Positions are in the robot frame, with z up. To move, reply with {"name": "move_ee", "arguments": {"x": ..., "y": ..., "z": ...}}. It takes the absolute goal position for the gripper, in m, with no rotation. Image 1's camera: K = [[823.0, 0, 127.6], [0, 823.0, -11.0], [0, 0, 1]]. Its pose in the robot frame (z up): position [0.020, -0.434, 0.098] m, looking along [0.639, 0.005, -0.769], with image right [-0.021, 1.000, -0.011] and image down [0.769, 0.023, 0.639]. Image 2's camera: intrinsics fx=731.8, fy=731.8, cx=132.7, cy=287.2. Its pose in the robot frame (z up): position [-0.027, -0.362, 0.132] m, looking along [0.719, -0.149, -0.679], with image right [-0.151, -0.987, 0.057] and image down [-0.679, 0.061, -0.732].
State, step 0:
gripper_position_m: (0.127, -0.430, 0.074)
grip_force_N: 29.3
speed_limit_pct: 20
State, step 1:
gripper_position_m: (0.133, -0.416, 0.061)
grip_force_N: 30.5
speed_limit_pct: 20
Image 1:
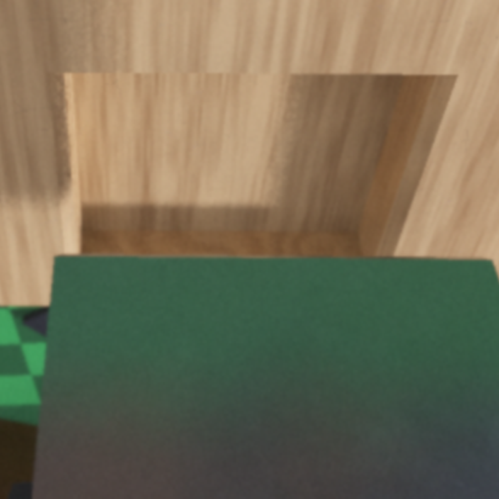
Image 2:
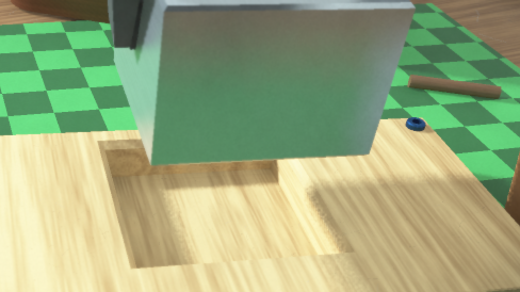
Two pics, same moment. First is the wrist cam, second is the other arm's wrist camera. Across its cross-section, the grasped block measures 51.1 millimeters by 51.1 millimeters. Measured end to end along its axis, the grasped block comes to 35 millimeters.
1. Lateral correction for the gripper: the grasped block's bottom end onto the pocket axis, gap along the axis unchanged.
{"name": "move_ee", "arguments": {"x": 0.133, "y": -0.416, "z": 0.061}}

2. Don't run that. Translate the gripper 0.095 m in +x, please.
{"name": "move_ee", "arguments": {"x": 0.228, "y": -0.416, "z": 0.061}}
